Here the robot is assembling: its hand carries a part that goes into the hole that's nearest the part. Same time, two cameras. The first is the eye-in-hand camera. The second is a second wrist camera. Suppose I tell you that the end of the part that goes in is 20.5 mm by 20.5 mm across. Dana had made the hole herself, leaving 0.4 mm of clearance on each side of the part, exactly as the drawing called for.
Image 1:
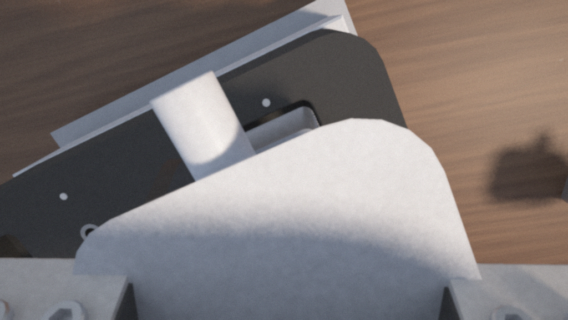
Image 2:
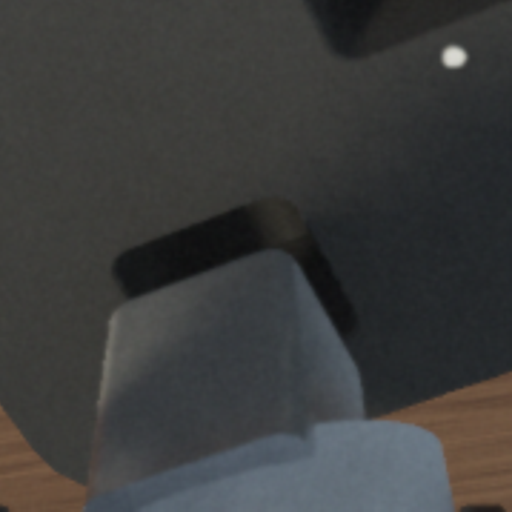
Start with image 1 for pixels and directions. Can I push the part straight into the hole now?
Yes. It's lined up and straight, so slide it straight in.

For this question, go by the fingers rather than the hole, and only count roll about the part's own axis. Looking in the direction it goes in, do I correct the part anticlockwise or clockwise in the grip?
clockwise

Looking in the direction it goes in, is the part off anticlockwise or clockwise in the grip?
anticlockwise
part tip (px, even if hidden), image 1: (288, 154)
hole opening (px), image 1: (288, 148)
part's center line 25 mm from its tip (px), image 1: (288, 197)
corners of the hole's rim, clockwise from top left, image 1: (236, 129), (308, 96), (339, 165), (270, 194)
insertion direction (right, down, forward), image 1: [0.01, -0.35, 0.94]
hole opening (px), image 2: (237, 297)
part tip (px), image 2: (236, 341)
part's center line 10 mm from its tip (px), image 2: (236, 427)
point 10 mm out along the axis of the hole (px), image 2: (237, 375)
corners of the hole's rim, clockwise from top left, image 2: (105, 261), (285, 192), (364, 333), (192, 394)
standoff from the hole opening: 5.7 mm
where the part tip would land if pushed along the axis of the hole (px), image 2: (236, 298)
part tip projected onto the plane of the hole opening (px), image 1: (288, 147)
